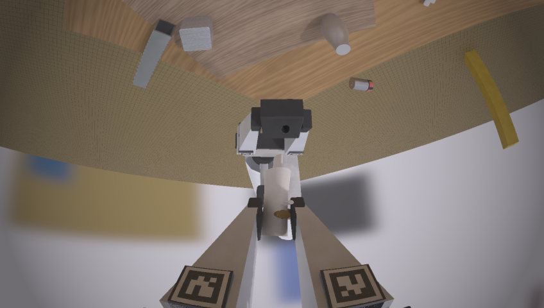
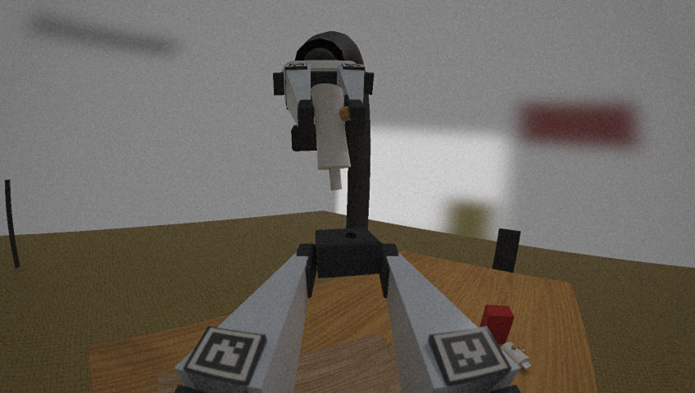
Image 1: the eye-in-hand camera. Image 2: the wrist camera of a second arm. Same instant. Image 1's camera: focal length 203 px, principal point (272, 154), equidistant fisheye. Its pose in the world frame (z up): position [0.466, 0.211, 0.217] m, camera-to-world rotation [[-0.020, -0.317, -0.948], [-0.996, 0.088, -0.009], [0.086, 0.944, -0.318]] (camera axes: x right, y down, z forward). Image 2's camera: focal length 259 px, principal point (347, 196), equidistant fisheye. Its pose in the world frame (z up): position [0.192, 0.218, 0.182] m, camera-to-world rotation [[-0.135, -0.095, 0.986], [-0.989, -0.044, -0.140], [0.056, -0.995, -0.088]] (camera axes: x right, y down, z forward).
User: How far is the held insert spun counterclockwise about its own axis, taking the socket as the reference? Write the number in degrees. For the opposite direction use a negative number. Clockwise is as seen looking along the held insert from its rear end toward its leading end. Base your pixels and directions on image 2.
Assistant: -25

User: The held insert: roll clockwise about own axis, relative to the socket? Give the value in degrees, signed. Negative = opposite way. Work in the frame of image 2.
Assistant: 25

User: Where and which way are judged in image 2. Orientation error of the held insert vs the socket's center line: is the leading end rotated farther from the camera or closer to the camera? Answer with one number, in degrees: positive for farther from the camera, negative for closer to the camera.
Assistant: -2

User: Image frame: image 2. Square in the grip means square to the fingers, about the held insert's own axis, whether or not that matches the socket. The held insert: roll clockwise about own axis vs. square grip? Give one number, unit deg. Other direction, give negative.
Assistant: 26

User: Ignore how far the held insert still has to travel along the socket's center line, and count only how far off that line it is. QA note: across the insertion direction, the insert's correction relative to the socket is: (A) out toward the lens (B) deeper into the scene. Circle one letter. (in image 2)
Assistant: A

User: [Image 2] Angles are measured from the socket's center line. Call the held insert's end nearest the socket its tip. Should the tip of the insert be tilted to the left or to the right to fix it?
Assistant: The tip should be tilted to the left.

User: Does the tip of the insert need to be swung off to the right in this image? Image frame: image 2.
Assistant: No.

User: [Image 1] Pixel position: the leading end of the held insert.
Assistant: (278, 156)

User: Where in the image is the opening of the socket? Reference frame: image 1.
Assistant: (285, 129)

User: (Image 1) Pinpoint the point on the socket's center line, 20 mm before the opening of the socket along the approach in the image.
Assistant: (286, 153)

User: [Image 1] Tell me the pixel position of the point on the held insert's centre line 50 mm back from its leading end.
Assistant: (273, 228)

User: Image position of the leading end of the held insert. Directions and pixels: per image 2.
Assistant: (336, 189)

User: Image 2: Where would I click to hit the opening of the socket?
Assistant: (350, 235)

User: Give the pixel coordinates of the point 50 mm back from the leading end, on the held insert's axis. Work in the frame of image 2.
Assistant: (327, 99)

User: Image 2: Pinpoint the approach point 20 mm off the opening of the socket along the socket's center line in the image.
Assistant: (349, 197)

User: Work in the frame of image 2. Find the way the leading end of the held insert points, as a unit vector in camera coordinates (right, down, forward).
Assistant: [0.10, 0.99, 0.04]

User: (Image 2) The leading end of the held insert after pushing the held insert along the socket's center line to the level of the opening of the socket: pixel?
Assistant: (338, 233)

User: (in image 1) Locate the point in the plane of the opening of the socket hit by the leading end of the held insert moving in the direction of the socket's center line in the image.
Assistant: (277, 126)

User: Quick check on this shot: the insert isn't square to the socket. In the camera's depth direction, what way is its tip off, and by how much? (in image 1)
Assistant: Away from the camera, 3°

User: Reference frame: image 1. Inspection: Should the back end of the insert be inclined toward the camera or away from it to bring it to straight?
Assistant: The back end should be inclined 3° away from the camera.
